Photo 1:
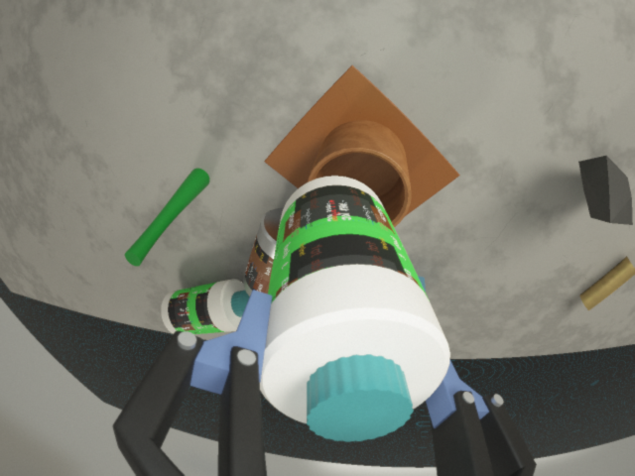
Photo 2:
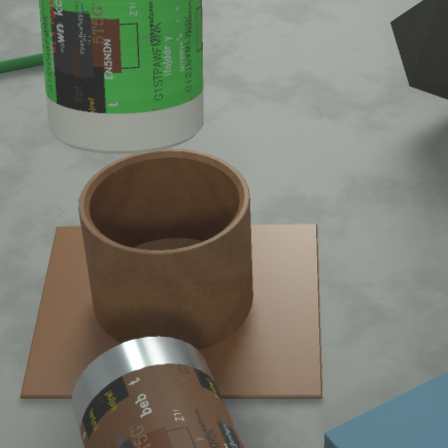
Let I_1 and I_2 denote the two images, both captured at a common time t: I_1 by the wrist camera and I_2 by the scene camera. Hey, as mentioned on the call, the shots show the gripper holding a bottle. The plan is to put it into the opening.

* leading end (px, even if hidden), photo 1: [333, 225]
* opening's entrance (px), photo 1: [358, 196]
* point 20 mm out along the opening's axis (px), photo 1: [356, 213]
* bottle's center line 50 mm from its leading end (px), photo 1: [340, 276]
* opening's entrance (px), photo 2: [164, 198]
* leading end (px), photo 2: [126, 128]
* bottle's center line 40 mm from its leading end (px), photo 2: [122, 26]
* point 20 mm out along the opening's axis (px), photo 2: [160, 158]
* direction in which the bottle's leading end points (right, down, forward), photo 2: [0.01, 0.88, 0.47]
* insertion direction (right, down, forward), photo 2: [0.05, 0.73, 0.68]
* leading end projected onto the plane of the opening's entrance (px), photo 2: [135, 206]
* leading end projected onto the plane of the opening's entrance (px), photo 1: [340, 190]

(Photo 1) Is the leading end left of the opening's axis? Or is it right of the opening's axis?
left

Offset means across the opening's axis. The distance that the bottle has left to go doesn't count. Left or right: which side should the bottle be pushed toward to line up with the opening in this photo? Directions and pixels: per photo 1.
right

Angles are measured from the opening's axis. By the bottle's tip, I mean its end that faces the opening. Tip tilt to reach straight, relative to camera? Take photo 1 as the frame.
12° toward the camera.

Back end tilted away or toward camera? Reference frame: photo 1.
toward

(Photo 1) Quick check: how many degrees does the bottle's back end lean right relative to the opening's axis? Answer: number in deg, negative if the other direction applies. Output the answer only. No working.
10

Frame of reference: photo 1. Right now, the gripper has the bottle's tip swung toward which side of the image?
Left

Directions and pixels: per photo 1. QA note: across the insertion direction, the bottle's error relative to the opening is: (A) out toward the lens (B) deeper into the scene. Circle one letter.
A

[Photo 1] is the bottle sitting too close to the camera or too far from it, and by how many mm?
too close to the camera, 2 mm

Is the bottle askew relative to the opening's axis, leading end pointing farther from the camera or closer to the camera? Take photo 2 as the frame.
closer
